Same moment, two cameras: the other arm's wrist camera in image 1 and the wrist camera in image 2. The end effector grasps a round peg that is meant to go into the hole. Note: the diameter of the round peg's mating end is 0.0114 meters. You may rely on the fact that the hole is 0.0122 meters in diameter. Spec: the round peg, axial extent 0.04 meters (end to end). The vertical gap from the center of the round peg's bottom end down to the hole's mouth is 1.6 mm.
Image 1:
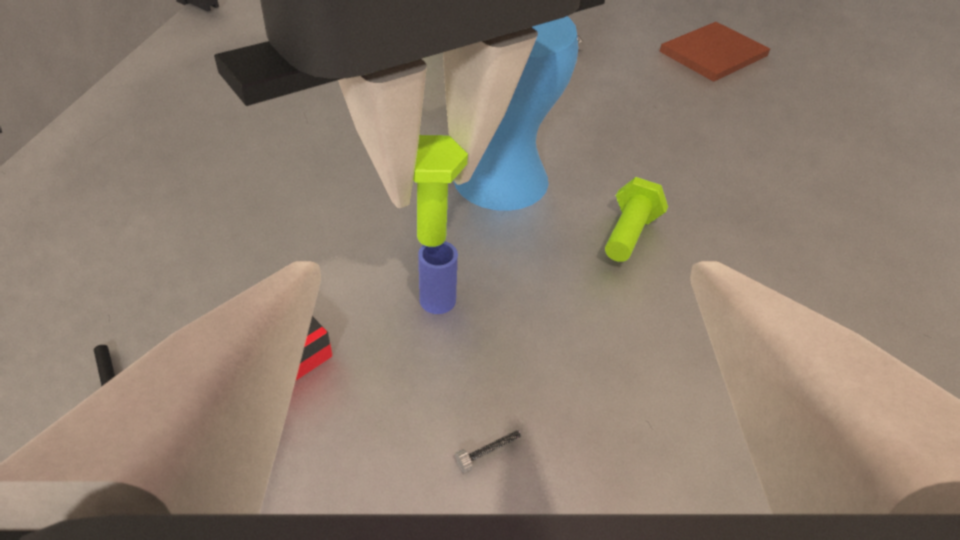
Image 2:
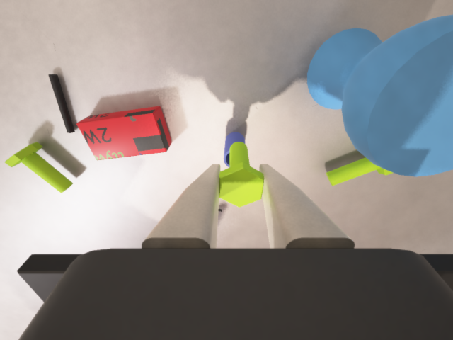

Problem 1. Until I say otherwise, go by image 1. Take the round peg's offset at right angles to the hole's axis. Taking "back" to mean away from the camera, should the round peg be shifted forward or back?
forward
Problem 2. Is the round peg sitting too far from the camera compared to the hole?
Yes
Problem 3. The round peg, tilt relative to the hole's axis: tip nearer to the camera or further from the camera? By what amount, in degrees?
Nearer, 1 degree
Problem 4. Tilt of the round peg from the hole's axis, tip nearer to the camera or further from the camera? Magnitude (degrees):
Nearer, 1 degree
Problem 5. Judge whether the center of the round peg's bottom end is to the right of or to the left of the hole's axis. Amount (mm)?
Left, 2.5 mm
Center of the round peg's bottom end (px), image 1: (431, 236)
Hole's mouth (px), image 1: (438, 254)
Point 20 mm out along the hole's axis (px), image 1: (438, 215)
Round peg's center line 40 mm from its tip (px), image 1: (433, 153)
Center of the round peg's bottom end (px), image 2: (238, 149)
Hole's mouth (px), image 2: (234, 159)
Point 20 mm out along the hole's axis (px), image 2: (234, 176)
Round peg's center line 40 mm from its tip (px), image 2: (241, 188)
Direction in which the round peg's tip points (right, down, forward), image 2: [0.00, -0.53, 0.85]
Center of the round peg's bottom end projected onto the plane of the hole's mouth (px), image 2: (238, 148)
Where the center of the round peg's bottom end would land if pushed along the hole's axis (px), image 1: (431, 239)
